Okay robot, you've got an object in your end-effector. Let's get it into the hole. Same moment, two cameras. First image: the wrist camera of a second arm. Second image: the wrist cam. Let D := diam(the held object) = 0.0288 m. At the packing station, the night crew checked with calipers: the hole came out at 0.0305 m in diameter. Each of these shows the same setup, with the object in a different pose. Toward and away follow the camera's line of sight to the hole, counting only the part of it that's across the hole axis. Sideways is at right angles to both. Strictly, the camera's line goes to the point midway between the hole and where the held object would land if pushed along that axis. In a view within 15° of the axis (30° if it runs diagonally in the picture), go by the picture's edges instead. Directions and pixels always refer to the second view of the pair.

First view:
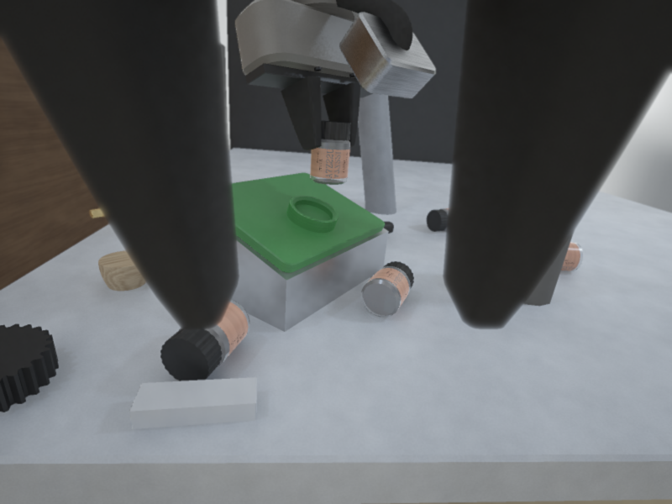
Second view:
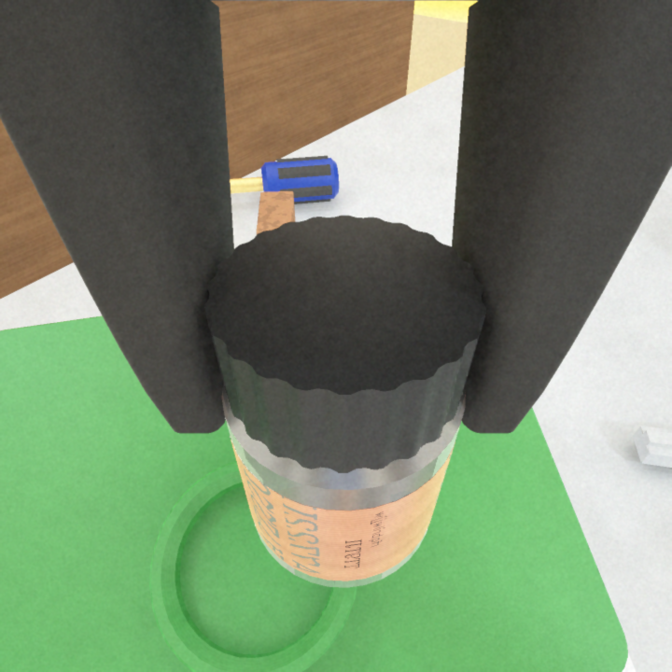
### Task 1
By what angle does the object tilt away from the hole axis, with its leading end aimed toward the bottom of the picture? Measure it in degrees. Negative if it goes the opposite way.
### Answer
18.6
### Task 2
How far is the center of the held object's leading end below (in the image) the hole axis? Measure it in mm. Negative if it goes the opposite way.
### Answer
-9

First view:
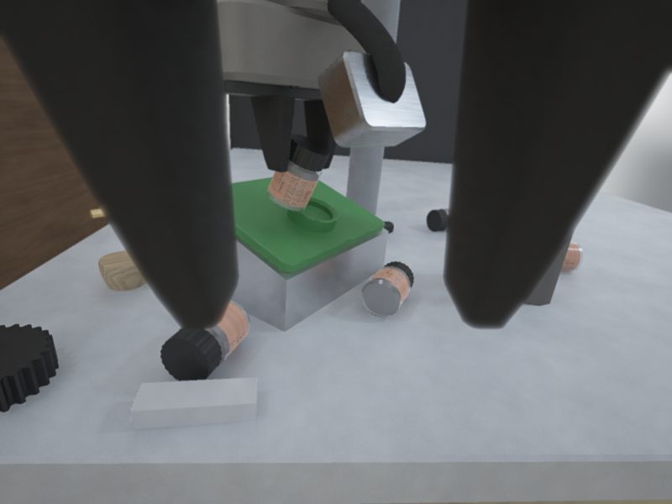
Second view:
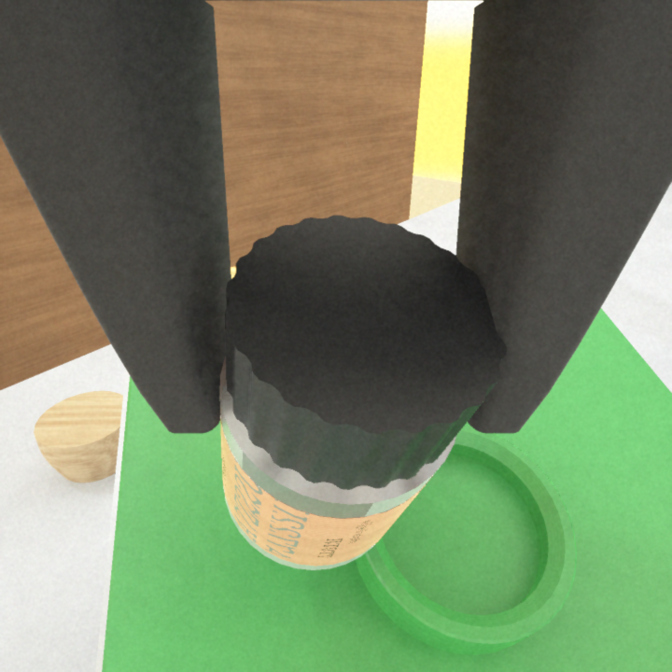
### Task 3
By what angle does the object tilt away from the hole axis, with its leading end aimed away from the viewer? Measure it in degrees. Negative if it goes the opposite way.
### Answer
1.3

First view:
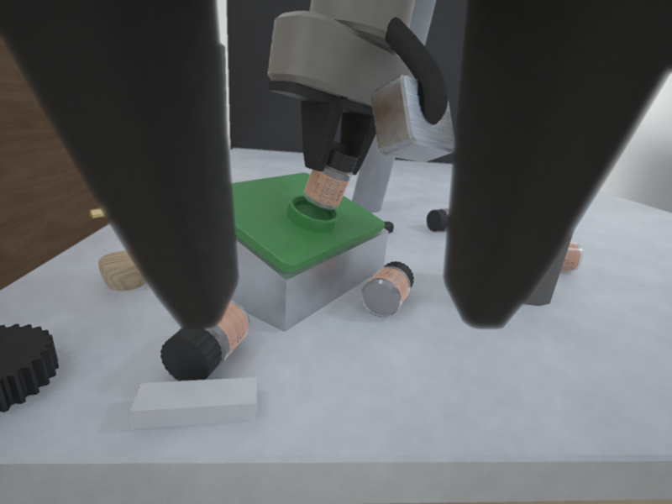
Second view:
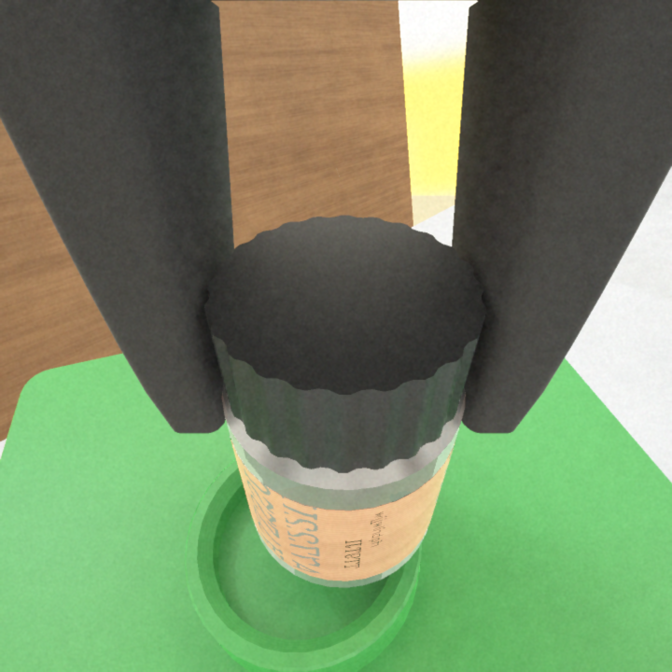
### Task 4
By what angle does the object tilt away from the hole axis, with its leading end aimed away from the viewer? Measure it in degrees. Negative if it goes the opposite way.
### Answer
1.3
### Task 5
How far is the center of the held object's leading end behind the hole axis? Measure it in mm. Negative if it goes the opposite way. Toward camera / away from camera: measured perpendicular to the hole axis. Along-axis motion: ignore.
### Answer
2
